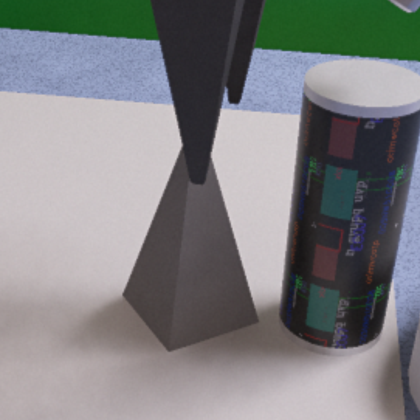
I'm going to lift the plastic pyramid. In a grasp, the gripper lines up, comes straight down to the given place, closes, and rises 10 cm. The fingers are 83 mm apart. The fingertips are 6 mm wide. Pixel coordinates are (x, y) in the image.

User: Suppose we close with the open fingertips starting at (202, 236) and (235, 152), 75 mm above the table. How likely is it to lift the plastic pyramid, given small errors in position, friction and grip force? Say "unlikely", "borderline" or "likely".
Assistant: unlikely
